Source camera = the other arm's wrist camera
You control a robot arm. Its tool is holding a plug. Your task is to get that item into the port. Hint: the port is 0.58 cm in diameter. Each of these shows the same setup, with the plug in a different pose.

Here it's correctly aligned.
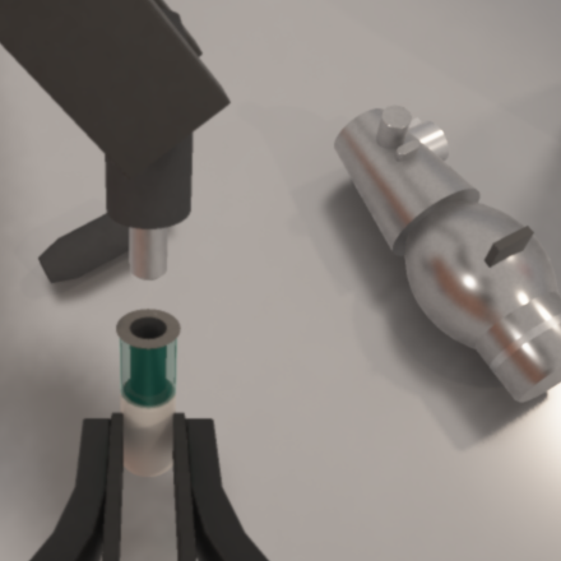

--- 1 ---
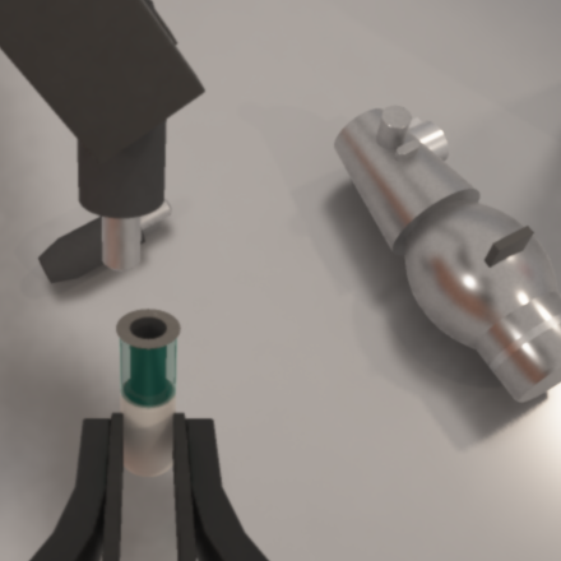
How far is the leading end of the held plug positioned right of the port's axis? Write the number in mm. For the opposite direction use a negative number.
-4

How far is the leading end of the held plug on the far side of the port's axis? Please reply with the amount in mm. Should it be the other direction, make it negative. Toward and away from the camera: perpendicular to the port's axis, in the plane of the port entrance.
0

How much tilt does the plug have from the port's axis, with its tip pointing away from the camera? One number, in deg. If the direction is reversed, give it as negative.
0
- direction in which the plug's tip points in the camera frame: [-0.01, 0.89, 0.46]

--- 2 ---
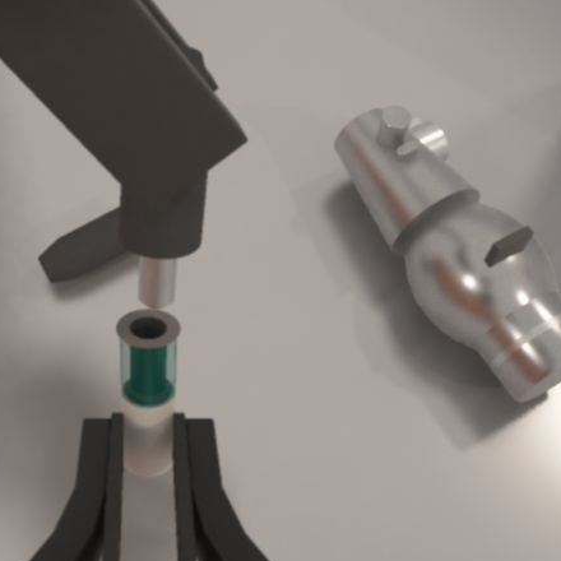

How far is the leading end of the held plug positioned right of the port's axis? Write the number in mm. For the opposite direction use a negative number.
1

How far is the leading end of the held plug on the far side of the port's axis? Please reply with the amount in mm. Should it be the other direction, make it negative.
0

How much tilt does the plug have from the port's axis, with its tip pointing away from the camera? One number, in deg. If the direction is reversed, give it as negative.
-1
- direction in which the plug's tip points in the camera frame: [-0.05, 0.89, 0.44]

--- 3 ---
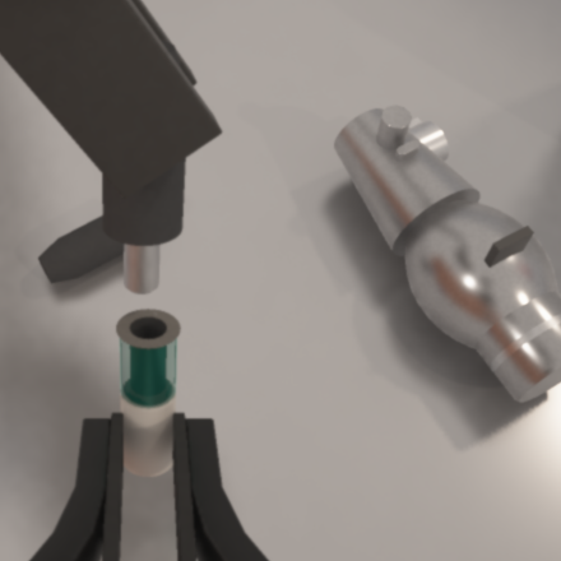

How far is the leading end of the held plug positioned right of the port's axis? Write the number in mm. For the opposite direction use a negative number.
-1

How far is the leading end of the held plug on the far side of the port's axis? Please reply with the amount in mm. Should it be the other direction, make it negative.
5

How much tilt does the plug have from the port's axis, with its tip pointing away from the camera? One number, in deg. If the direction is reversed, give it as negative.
-1
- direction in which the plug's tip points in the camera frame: [-0.02, 0.89, 0.45]

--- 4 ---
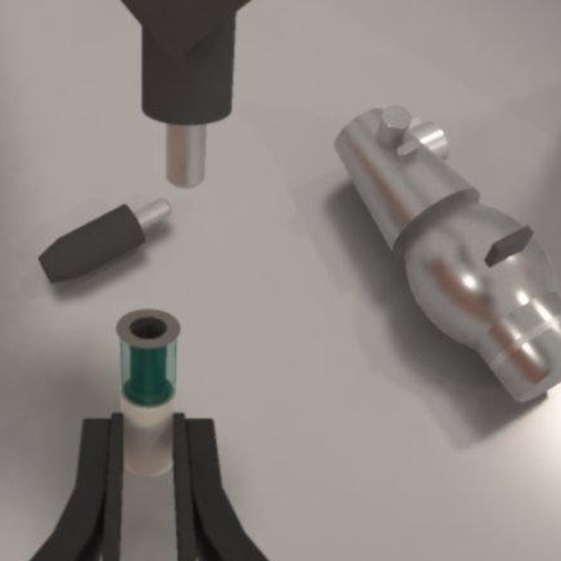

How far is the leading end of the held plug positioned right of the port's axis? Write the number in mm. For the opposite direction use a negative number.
5

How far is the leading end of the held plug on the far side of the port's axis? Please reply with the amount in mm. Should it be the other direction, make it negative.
0

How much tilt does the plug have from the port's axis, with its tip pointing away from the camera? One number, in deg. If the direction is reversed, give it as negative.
-1
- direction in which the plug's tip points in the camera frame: [0.00, 0.89, 0.45]

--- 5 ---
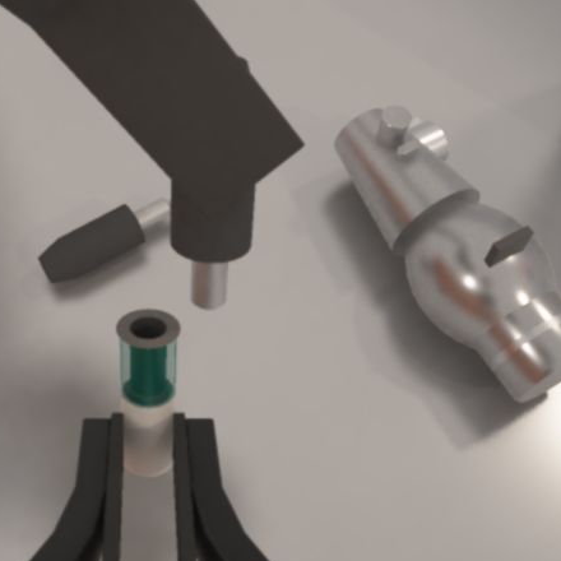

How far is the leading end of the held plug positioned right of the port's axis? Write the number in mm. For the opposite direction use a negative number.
9

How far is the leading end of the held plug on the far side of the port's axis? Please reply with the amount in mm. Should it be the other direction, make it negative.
3

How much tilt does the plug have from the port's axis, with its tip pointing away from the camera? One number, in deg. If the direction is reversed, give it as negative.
0
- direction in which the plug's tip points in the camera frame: [0.00, 0.88, 0.47]

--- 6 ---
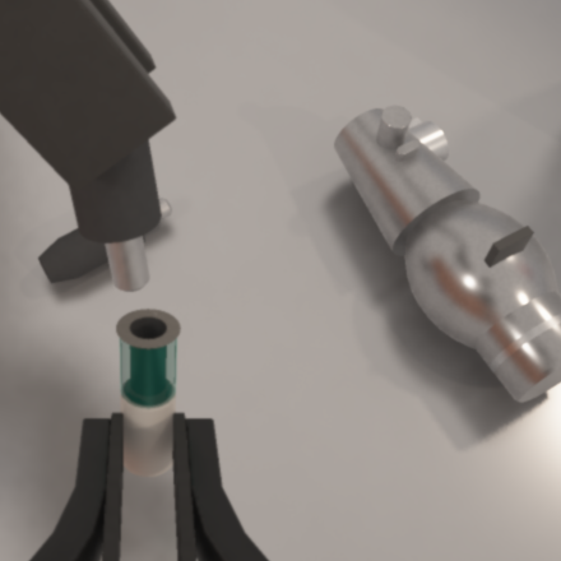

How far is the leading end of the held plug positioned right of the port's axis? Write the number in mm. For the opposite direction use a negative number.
-2

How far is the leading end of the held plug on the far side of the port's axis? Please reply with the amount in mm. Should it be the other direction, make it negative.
0

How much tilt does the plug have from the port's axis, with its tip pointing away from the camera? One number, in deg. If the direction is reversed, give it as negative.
0
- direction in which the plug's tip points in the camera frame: [0.16, 0.87, 0.46]

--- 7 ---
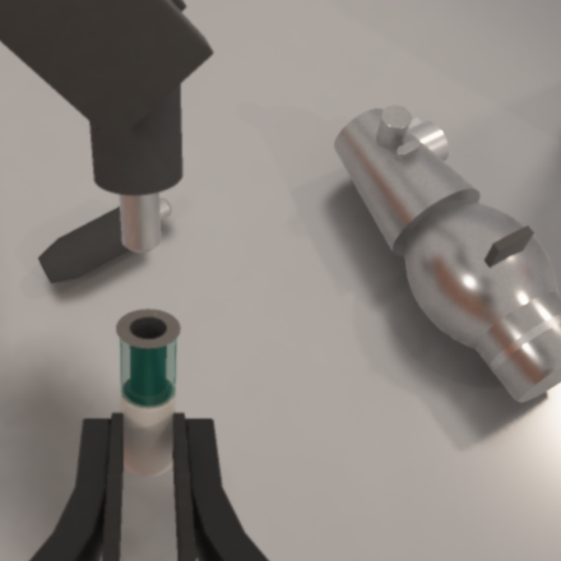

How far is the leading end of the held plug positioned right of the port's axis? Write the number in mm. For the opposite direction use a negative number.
-1

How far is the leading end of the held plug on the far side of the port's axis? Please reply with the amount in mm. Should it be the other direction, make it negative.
-3

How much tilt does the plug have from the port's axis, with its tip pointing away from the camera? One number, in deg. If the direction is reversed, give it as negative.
-1
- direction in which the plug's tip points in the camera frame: [0.04, 0.89, 0.45]
